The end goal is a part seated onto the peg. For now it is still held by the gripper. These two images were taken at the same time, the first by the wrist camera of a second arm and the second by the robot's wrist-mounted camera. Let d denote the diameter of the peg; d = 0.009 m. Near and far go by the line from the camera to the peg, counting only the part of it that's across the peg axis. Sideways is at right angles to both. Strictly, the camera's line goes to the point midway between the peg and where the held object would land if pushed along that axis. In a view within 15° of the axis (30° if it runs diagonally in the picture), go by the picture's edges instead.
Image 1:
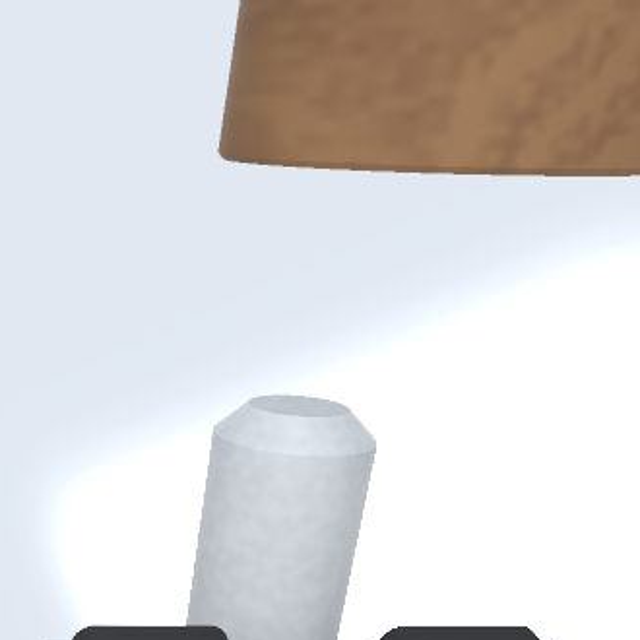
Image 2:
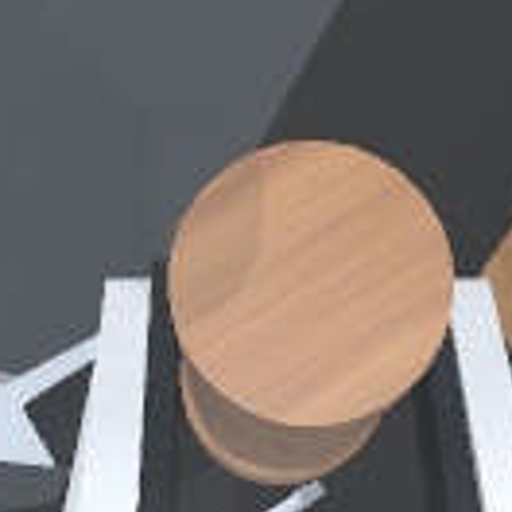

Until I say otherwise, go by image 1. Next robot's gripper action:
Shift the part 0.4 cm to the left and 0.1 cm further from the camera. Then push it straight on.
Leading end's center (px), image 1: [432, 163]
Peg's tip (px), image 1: [298, 405]
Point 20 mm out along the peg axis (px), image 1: [365, 14]
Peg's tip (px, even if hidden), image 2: [282, 361]
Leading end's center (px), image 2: [280, 387]
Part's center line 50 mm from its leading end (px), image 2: [295, 337]
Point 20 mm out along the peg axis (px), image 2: [290, 338]
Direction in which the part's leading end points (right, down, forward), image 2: [0.00, 0.15, 0.99]
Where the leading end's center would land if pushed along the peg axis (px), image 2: [275, 400]
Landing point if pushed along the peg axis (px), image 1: [380, 418]

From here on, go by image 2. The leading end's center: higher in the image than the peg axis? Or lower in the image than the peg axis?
Lower

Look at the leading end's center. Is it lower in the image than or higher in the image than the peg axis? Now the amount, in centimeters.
Lower, 0.4 cm

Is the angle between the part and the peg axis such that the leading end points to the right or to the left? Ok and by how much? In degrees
Right, 1 deg
